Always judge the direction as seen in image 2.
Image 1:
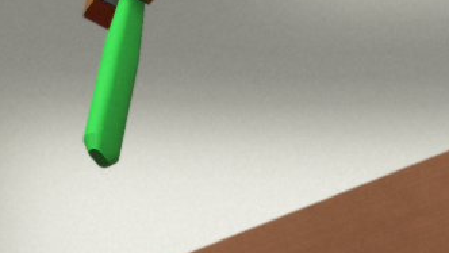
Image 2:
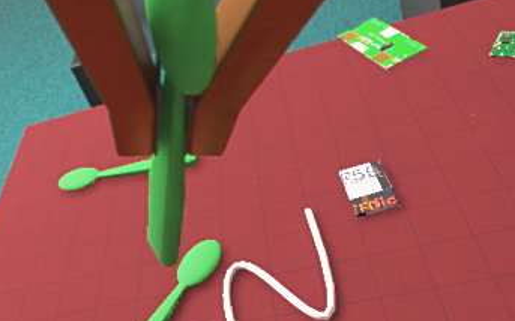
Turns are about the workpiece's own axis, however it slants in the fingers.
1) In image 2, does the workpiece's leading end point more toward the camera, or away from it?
Away

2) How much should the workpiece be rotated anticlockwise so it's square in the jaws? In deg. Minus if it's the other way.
-28
